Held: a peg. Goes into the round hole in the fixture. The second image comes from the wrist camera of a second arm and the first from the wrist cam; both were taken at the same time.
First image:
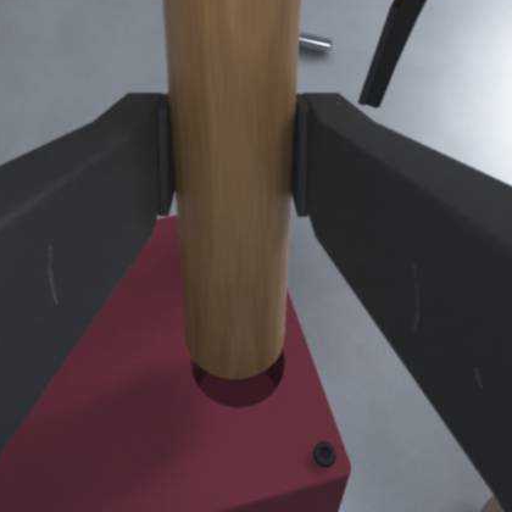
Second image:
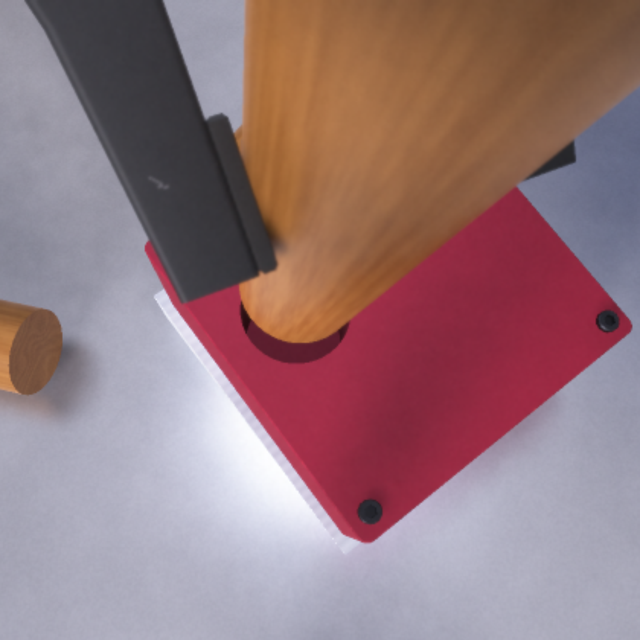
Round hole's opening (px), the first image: [237, 358]
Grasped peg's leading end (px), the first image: [234, 333]
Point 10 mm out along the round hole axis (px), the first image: [237, 340]
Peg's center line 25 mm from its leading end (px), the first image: [233, 263]
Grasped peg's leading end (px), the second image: [299, 283]
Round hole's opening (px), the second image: [296, 309]
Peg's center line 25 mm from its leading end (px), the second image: [314, 253]
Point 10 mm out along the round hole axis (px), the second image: [297, 295]
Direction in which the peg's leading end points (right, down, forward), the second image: [-0.16, 0.08, 0.98]
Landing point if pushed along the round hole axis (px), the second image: [297, 305]
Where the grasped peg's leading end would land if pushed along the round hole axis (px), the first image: [234, 361]

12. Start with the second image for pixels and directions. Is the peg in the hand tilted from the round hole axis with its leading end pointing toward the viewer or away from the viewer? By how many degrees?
Away, 8.1 deg

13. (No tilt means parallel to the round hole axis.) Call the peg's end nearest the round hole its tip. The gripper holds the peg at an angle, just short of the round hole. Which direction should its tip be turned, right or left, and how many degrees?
Right, 4.5 degrees

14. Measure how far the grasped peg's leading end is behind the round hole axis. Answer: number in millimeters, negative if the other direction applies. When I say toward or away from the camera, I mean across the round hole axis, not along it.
1.1

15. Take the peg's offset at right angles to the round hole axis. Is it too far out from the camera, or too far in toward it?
Too far out from the camera, 1.1 mm.

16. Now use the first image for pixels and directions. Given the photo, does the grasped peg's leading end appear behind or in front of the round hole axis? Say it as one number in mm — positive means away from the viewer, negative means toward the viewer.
-0.9

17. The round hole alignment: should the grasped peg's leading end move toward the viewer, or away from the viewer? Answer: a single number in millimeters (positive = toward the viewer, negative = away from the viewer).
-0.9
